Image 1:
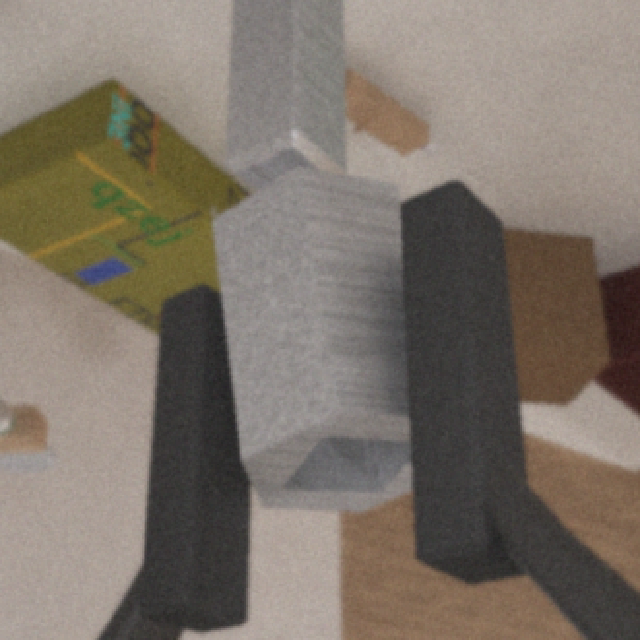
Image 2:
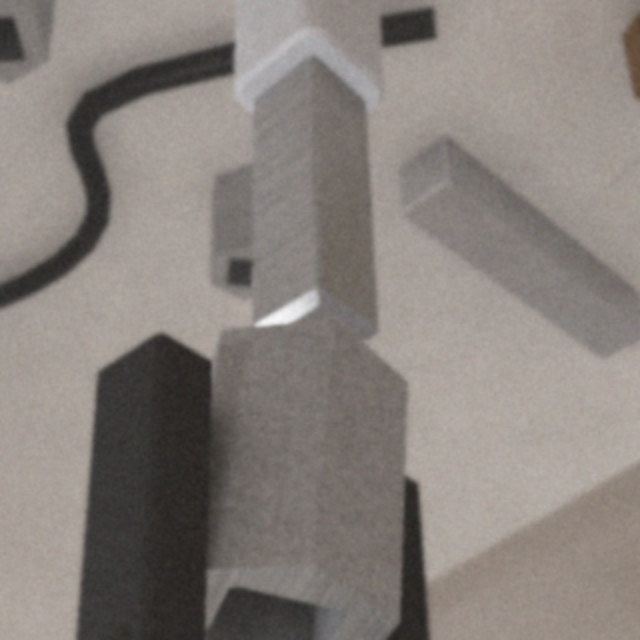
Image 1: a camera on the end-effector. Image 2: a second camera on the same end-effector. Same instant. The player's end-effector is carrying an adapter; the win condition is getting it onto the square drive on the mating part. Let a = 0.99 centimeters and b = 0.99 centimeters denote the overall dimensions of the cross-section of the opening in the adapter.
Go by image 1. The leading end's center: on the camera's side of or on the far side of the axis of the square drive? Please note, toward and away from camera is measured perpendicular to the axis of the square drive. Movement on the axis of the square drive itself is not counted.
Camera's side

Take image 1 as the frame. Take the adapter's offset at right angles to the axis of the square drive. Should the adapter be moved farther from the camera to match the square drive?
Yes

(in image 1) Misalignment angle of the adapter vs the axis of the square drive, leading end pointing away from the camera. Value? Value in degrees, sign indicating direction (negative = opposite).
5

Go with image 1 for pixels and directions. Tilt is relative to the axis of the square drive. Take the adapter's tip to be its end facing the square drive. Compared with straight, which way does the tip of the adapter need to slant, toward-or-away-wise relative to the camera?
Toward the camera

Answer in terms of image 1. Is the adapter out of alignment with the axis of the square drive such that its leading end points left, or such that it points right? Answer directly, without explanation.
Left

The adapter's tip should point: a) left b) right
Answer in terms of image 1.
b

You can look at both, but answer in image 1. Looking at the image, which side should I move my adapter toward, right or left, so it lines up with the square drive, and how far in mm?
Left, 3 mm

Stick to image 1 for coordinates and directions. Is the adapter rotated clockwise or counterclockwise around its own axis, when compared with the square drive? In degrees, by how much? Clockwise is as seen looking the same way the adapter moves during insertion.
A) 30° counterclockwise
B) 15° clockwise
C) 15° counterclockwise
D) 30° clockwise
A

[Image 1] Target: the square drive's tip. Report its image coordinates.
(286, 178)

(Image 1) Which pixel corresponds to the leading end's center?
(311, 232)

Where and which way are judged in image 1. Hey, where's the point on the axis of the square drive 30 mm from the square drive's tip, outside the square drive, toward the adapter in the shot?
(282, 444)

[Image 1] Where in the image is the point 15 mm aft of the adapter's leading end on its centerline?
(334, 359)

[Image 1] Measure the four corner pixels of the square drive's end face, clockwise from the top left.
(232, 173), (293, 144), (339, 183), (280, 209)

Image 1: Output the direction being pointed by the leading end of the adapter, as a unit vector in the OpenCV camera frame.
[-0.15, -0.85, 0.50]

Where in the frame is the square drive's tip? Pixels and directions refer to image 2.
(315, 338)

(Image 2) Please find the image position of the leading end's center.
(299, 389)

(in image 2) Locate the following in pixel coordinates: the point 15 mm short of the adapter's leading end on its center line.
(285, 517)

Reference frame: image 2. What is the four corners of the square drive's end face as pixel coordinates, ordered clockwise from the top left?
(260, 338), (319, 303), (371, 339), (312, 371)

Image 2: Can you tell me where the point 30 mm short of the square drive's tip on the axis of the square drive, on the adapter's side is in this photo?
(322, 614)

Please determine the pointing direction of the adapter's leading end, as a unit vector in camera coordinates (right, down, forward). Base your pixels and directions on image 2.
[0.09, -0.83, 0.55]

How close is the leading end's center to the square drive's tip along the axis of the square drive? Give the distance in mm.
8 mm

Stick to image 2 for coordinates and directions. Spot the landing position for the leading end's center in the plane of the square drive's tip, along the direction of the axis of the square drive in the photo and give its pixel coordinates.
(298, 323)

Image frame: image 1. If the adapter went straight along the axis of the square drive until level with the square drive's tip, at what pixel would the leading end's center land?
(311, 169)

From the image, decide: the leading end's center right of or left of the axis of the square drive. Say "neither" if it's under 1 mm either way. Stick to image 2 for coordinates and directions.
Left

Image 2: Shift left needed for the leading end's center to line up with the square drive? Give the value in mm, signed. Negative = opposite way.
-2
